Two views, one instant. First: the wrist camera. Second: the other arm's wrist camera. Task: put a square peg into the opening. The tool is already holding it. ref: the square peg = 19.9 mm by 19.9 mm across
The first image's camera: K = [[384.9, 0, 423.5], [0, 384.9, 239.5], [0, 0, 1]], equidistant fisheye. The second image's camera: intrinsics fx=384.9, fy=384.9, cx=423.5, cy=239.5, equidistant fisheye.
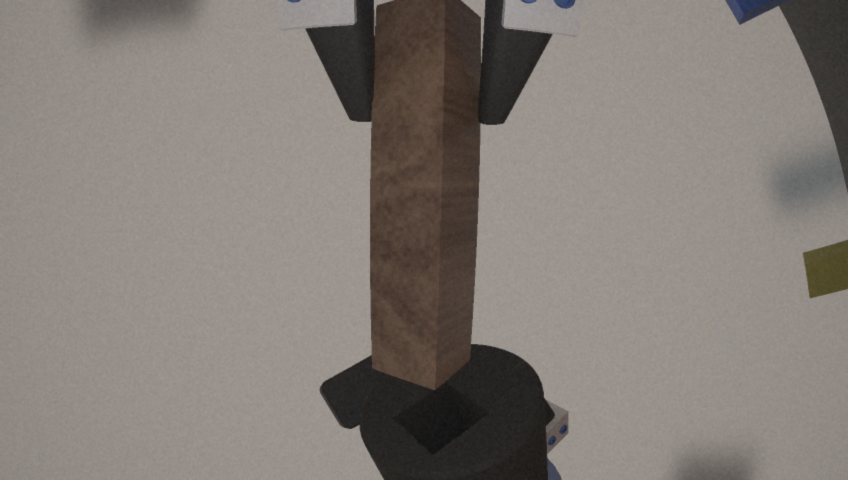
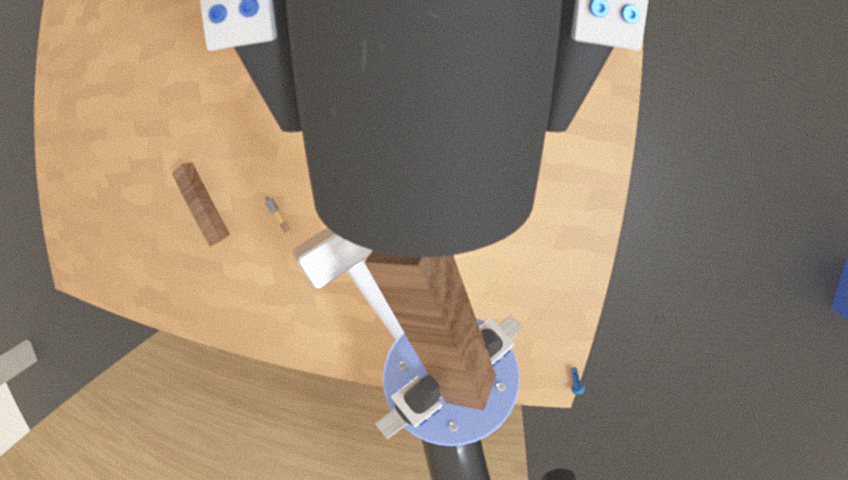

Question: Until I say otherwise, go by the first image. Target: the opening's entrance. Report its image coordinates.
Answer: x=439, y=414
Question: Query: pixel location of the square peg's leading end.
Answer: x=422, y=364
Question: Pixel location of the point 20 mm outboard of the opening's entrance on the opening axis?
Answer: x=424, y=367
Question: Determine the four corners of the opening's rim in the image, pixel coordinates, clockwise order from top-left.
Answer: x=392, y=415, x=445, y=380, x=489, y=410, x=432, y=453
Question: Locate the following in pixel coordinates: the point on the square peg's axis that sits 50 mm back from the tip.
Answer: x=426, y=182
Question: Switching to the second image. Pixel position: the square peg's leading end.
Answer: x=403, y=242
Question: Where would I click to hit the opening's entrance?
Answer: x=402, y=184
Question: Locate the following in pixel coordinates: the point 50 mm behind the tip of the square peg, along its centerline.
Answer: x=446, y=335
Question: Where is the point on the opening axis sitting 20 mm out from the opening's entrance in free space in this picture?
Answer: x=404, y=239
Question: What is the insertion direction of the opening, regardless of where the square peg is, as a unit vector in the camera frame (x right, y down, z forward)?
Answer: [0.00, -0.79, -0.61]
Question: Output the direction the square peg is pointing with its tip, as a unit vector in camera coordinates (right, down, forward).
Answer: [-0.31, -0.76, -0.57]
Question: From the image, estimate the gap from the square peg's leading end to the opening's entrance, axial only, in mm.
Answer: 21.4 mm
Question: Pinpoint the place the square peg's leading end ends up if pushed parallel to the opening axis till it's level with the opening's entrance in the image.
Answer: x=400, y=184
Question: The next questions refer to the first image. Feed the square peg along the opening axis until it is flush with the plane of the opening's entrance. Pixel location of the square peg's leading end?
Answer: x=438, y=414
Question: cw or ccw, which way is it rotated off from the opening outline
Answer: ccw
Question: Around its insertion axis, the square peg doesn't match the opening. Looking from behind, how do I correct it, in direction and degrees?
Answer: Clockwise by 23.4°
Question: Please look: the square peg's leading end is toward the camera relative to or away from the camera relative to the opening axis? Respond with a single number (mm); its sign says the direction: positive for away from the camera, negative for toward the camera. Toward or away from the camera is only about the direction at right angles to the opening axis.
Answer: -0.2
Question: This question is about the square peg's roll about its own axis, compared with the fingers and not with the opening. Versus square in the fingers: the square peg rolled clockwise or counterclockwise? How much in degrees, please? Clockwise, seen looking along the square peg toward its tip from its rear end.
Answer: Clockwise, 31.7°
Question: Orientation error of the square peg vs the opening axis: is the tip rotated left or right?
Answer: Left
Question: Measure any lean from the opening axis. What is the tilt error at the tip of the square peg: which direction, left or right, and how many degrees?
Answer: Left, 16.2°
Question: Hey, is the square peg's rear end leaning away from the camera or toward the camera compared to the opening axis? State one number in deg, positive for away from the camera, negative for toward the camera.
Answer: 8.5
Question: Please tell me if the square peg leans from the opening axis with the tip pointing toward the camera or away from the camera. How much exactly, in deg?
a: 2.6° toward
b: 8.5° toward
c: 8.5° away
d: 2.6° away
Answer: b
